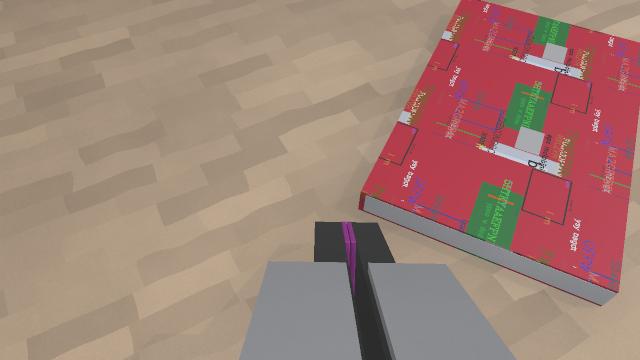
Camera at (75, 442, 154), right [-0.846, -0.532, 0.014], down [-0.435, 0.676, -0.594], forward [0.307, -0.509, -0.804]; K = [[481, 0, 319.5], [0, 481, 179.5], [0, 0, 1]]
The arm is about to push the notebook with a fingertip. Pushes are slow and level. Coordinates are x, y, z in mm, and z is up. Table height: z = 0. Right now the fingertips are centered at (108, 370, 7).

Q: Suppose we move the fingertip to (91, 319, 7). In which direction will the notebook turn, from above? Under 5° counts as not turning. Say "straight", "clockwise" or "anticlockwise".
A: straight

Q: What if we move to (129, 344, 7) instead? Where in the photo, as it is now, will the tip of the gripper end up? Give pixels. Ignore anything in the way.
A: (333, 172)
